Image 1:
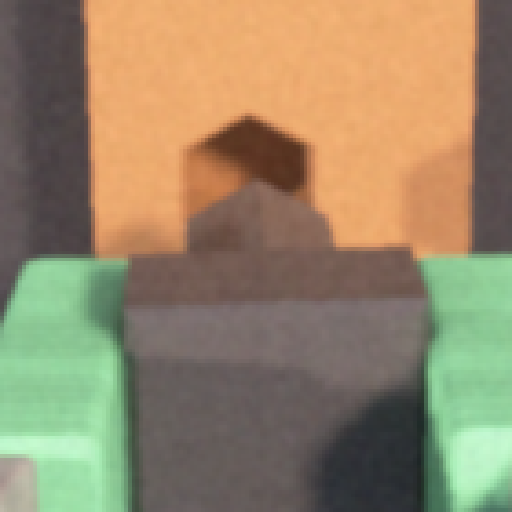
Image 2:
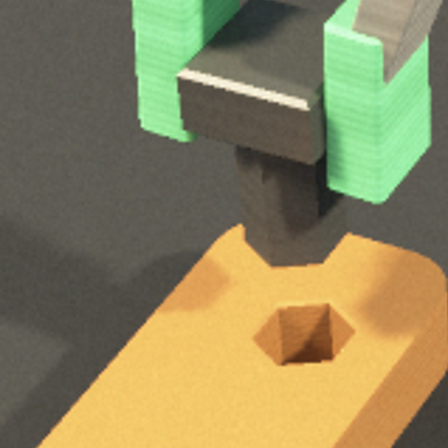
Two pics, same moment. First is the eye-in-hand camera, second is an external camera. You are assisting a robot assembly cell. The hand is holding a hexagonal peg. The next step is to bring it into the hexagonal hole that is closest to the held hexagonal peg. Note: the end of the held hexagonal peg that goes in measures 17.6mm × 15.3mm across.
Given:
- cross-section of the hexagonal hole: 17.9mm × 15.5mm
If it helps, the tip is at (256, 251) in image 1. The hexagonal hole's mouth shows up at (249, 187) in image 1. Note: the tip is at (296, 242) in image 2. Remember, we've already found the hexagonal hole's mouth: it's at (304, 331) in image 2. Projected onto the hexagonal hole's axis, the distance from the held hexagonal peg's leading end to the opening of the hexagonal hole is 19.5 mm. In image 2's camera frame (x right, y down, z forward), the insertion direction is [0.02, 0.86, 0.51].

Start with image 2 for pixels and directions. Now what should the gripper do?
It's lined up and straight, so push it straight in.
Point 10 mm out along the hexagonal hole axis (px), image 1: (253, 218)
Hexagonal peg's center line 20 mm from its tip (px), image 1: (266, 334)
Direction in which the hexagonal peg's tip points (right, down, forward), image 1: [-0.08, -0.25, 0.96]
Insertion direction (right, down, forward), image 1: [-0.07, -0.25, 0.96]
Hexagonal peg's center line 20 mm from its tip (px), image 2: (288, 148)
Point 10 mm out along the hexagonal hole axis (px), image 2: (300, 286)
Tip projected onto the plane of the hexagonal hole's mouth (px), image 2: (304, 331)
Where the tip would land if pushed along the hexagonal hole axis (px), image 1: (249, 187)
